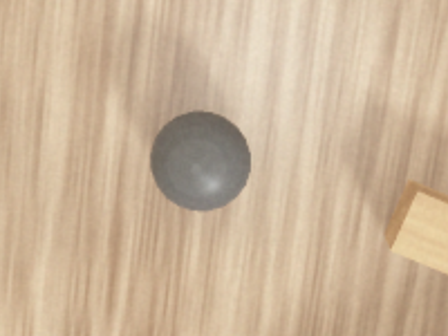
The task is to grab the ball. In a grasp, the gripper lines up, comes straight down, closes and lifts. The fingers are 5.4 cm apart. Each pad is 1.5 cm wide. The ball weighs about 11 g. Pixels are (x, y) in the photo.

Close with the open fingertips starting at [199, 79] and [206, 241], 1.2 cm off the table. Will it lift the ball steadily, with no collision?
Yes
